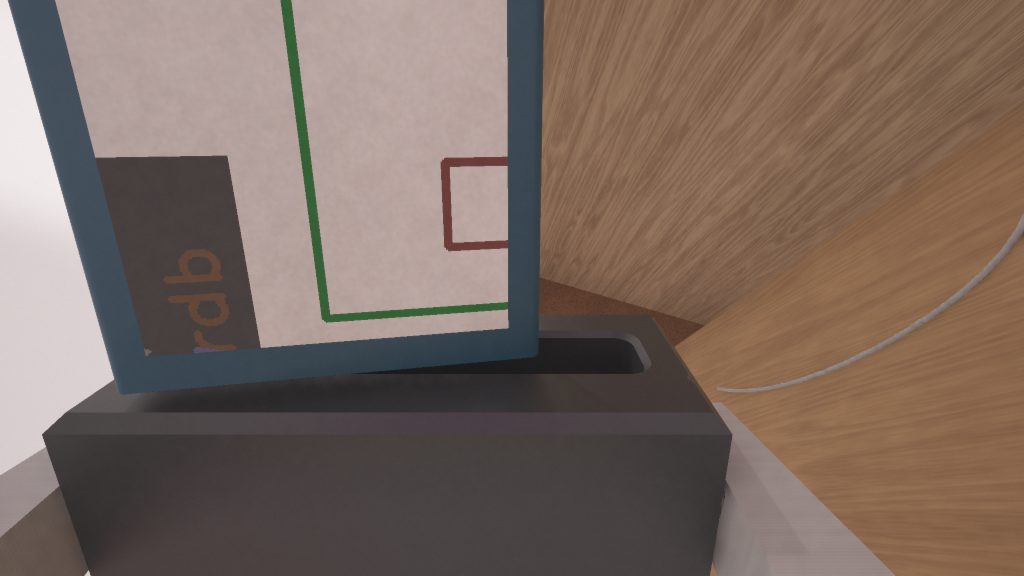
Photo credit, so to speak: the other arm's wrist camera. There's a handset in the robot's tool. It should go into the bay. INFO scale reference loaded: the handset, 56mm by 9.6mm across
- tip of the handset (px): [346, 359]
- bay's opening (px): [452, 350]
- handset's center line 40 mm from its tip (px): [311, 61]
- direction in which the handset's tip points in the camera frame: [0.00, 0.95, 0.32]
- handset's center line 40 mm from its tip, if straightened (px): [311, 61]
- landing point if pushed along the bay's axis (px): [347, 373]

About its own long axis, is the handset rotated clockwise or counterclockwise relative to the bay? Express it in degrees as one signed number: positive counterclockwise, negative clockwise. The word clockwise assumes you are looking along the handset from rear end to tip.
11.2

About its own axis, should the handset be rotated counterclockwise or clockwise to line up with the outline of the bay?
clockwise

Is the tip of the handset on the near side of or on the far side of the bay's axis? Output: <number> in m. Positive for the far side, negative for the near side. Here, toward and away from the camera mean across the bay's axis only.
-0.0041

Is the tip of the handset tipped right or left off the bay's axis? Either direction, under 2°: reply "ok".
ok
